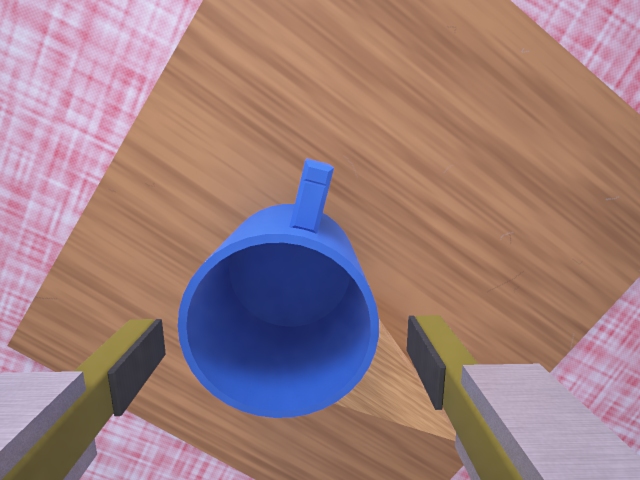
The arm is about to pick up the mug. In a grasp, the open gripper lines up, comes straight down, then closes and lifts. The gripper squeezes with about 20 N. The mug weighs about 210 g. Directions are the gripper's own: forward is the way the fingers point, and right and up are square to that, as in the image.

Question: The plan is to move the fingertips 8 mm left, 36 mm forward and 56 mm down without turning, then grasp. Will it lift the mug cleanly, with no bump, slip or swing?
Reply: No.

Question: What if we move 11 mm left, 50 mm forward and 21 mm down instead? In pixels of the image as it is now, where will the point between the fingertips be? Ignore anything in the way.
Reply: (273, 325)

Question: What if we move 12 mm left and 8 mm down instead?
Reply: (256, 353)
